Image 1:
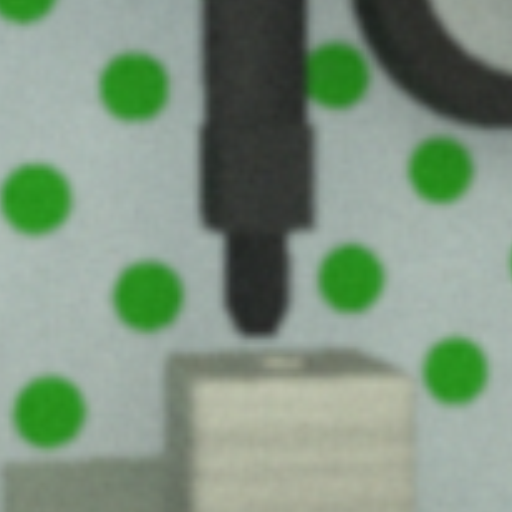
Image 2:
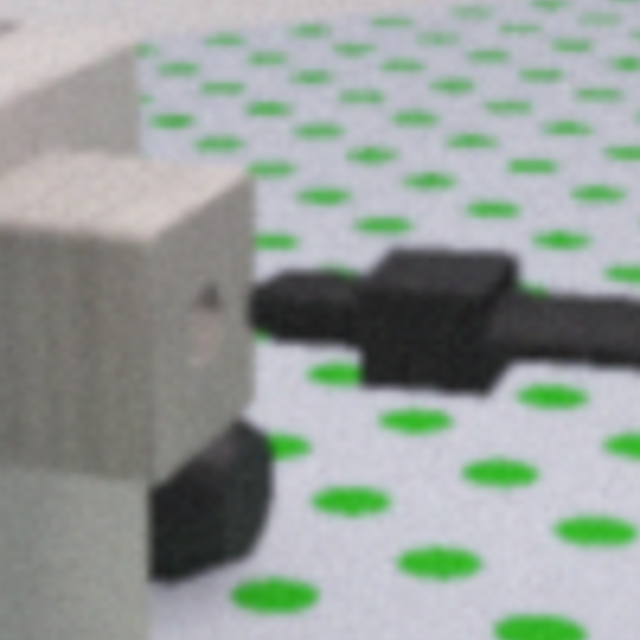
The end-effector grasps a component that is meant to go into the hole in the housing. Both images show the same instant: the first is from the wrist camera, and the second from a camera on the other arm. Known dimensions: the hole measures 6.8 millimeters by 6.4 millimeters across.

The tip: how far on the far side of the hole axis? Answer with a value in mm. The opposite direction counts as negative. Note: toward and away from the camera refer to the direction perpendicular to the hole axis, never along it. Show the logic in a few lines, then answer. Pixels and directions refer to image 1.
Image 1: tip at (257, 335), hole at (282, 363)
Image 2: tip at (253, 307), hole at (206, 324)
Let g be the gap along the axis, d the offset away from image 1's camera, and s the offset to the right in image 1
s ≈ -2.4 mm
In image 1 it looks 2.6 mm out along the axis: 0.99 g + 0.13 d = 2.6
In image 2 it looks -1.8 mm across the axis (down is positive): 0.99 d + 0.14 s = -1.8
Solving: g = 2.8 mm, d = -1.5 mm
Answer: -1.5

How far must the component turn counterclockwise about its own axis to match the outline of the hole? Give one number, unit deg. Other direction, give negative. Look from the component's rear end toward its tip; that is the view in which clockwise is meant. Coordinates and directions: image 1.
-4

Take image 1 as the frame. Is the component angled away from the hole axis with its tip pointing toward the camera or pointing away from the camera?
away

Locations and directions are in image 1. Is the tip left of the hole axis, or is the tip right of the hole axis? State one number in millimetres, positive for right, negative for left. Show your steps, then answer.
Tip at (257, 335), hole at (282, 363)
Gap along the axis ≈ 2.8 mm
Pushed straight in, it lands at (257, 365)
Its miss has a component of 24.8 px left
Scale that way ≈ 10.46 px/mm
Offset = 24.8 / 10.46 = 2.4 mm
Answer: -2.4
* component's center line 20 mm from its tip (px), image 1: (256, 125)
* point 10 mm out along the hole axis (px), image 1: (282, 258)
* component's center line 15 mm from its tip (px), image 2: (439, 320)
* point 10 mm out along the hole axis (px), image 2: (328, 339)
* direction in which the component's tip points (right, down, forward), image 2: [-0.90, -0.07, 0.43]
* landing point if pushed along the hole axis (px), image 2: (219, 302)

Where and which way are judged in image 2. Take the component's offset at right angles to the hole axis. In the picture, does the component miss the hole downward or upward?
It misses upward in the picture.

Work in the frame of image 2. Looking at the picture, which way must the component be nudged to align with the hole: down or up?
Down
